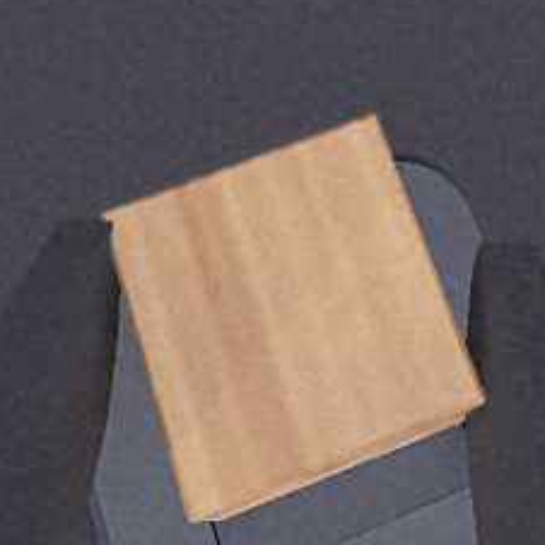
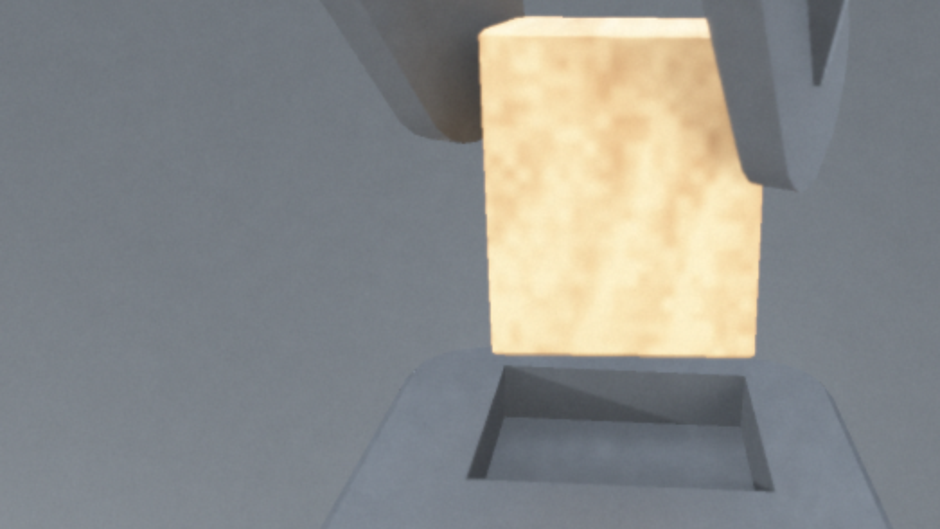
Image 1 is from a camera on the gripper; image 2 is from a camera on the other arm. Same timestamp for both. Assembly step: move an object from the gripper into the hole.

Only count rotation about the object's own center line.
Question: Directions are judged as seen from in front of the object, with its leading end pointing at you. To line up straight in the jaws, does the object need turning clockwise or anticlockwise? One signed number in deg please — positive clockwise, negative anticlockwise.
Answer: -23.1
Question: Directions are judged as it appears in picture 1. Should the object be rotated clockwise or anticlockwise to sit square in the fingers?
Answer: Clockwise
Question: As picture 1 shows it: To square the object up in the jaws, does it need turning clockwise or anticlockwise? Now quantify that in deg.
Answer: Clockwise, 23.1 degrees
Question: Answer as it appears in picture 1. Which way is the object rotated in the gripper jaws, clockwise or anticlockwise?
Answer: Anticlockwise
